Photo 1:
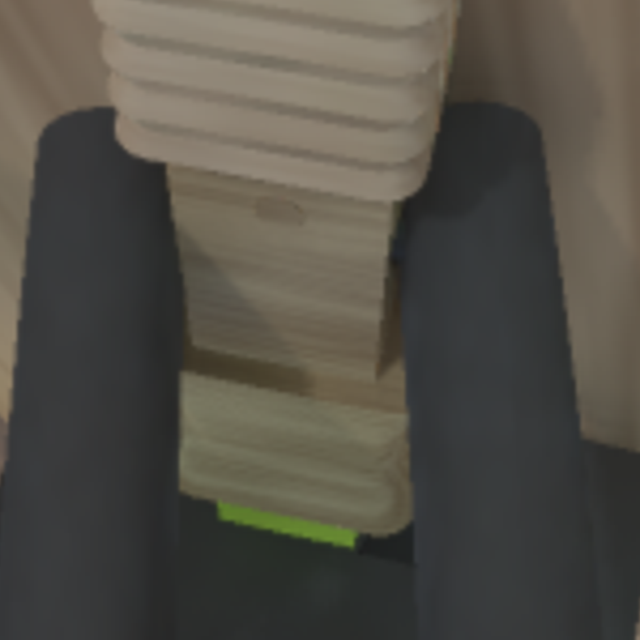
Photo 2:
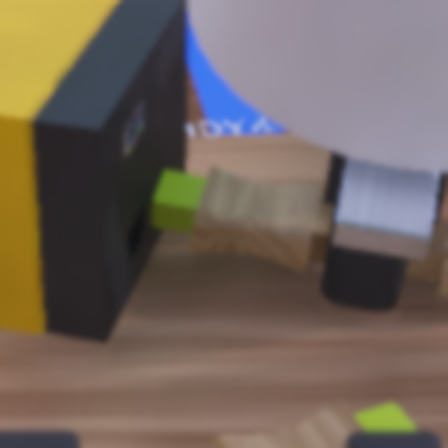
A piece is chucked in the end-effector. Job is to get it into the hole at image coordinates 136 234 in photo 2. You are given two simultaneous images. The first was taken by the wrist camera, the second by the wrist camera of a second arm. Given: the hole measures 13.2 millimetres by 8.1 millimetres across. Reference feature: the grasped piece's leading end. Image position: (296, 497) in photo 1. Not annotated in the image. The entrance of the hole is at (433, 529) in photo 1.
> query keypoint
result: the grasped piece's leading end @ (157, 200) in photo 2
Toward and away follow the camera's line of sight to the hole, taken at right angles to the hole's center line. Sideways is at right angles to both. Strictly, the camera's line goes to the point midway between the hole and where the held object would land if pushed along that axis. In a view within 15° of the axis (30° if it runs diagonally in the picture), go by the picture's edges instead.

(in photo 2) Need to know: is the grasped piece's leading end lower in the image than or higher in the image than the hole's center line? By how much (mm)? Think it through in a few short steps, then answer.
Tip at (157, 200), hole at (136, 234)
Gap along the axis ≈ 0.8 mm
Pushed straight in, it lands at (153, 199)
Its miss has a component of 37.0 px up in the image
Scale that way ≈ 4.68 px/mm
Offset = 37.0 / 4.68 = 7.9 mm
So: Higher, 7.9 mm
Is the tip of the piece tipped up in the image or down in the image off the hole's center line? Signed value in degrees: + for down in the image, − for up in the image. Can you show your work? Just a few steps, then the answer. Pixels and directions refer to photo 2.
Tip at (157, 200)
50 mm back along its center line: (386, 240)
If it were straight, that would be at (386, 234)
The difference has a component of 5.9 px down in the image
At about 4.72 px/mm, that's 5.9 / 4.72 = 1.3 mm
Its rear end leans asin(1.3 / 50) = 1° that way, so its tip points up in the image
So: -1
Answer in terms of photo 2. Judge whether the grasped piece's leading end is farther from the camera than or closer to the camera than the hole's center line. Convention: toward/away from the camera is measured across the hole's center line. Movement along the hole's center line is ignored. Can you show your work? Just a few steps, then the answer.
Photo 2: tip at (157, 200), hole at (136, 234)
Photo 1: tip at (296, 497), hole at (433, 529)
Let g be the gap along the axis, d the offset away from photo 2's camera, and s the offset downward in photo 2
s ≈ -7.9 mm
In photo 2 it looks 3.5 mm out along the axis: 0.97 g + 0.24 d = 3.5
In photo 1 it looks -12.9 mm across the axis (right is positive): -0.96 d + 0.3 s = -12.9
Solving: g = 0.9 mm, d = 11.0 mm
So: Farther
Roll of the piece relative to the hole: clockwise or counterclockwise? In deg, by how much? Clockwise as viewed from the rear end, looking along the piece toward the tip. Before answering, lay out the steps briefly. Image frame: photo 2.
Across its tip, its midline runs from (156, 214) to (158, 186)
Matched to the hole, that would run from (156, 214) to (158, 186)
So it's rolled about 0°
So: 0 degrees
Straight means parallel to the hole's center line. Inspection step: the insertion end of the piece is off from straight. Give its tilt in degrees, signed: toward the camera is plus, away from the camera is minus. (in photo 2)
6°
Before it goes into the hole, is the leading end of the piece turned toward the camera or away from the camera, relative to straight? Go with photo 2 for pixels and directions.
toward
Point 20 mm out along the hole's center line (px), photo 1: (468, 467)
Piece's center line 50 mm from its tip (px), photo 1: (292, 201)
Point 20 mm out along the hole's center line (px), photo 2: (228, 248)
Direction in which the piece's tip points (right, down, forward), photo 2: [-0.98, -0.18, 0.10]
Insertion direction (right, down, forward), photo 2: [-0.97, -0.15, 0.21]
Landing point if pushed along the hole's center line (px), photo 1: (295, 500)
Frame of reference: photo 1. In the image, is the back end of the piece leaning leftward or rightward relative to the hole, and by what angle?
Leftward, 5°
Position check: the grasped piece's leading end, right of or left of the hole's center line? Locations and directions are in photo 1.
Left
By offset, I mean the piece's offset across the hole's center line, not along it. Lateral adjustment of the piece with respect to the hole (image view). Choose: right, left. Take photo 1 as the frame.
Right
